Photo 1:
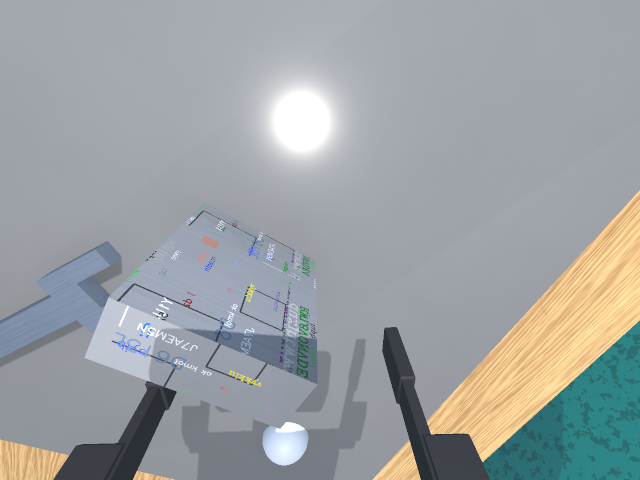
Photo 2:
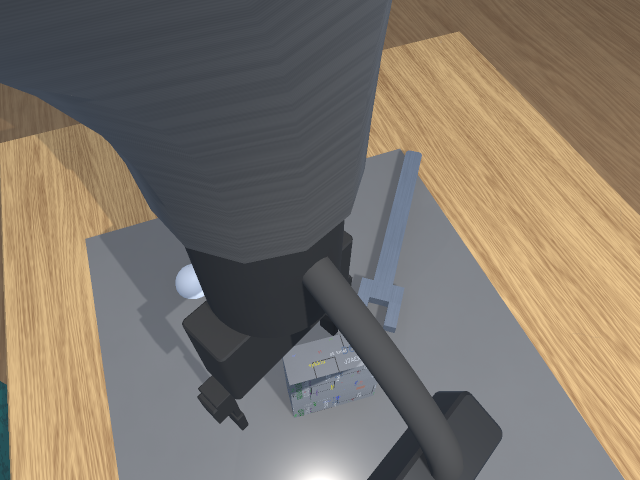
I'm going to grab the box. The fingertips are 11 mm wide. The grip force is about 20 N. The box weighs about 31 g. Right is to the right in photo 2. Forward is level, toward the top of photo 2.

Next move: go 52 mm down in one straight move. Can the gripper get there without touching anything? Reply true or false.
false
